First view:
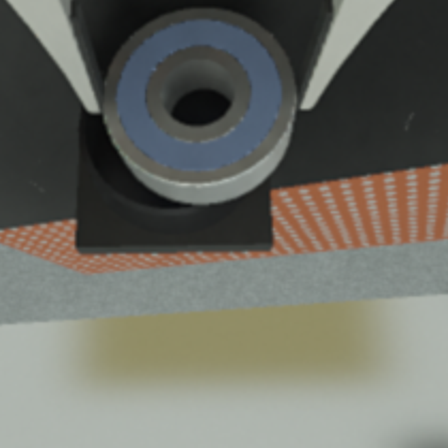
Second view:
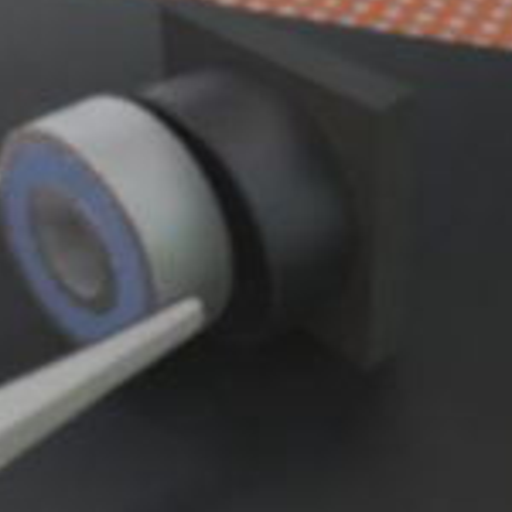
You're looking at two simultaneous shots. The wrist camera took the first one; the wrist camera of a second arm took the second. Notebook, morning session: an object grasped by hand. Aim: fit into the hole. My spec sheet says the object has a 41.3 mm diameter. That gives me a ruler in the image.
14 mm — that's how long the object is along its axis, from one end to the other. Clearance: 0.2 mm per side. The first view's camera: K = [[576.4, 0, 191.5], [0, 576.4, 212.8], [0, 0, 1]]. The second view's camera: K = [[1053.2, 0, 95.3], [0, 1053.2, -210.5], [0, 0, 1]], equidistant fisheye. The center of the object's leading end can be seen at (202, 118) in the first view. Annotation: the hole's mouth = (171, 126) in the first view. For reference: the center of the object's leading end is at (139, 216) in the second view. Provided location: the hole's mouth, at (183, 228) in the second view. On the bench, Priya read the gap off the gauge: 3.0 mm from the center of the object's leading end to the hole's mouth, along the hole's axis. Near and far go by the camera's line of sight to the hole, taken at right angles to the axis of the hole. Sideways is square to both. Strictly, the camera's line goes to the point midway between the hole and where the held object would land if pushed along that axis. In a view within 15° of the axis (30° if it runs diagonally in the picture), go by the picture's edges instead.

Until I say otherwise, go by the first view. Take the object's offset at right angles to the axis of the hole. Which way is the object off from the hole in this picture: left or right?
right
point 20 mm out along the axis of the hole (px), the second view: (74, 281)
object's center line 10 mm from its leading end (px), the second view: (89, 241)
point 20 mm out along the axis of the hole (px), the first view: (167, 83)

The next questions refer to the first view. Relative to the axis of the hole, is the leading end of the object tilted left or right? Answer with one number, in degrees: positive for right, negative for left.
5

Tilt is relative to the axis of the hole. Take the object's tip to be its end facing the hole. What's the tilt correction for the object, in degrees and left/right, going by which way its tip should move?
5° left
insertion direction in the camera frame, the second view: [0.83, -0.20, 0.52]
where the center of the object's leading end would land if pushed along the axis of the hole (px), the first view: (202, 124)

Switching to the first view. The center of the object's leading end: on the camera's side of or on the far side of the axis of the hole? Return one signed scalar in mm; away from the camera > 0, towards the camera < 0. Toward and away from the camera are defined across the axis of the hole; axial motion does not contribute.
0.3
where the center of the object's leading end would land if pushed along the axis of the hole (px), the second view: (154, 209)
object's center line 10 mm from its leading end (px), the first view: (199, 100)

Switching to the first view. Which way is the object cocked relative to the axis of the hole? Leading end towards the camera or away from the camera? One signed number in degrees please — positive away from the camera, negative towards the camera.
3

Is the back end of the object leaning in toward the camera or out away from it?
toward
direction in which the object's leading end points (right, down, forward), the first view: [0.09, 0.25, 0.96]
